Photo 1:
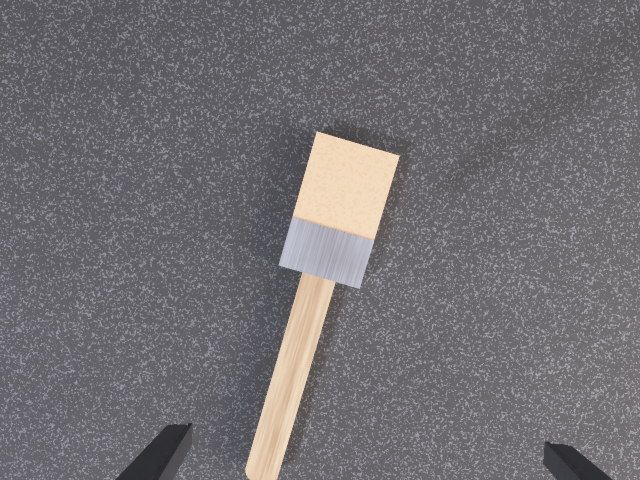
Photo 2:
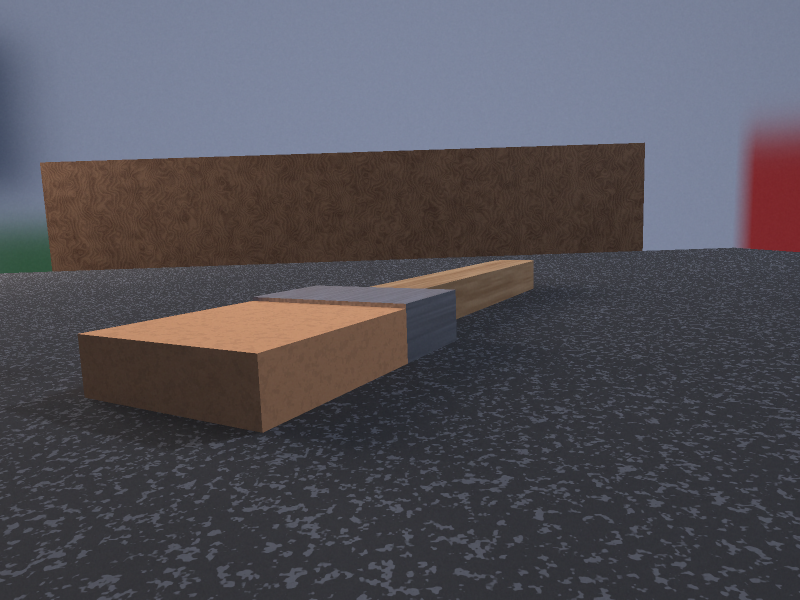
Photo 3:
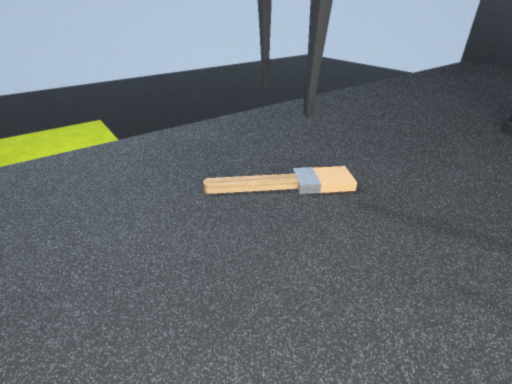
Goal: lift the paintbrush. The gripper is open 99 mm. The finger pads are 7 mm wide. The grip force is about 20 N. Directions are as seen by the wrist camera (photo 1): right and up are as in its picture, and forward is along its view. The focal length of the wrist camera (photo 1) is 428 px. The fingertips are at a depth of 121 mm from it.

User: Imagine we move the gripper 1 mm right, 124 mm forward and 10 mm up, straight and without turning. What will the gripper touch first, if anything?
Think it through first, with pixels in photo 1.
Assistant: Path of the gripper's tip: (367, 443) to (345, 323)
Height above the table: 116 mm to -8 mm
After 117 mm, a finger hits the table at (256, 317).
Answer: The table

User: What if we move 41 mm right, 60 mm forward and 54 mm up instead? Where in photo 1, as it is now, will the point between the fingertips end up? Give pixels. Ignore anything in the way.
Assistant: (448, 247)

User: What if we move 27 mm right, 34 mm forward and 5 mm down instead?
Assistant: (432, 412)

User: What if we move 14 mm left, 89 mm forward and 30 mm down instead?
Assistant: (319, 418)

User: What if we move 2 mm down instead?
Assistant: (367, 450)

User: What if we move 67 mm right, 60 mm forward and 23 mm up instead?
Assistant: (510, 322)

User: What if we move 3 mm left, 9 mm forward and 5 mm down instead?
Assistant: (353, 446)
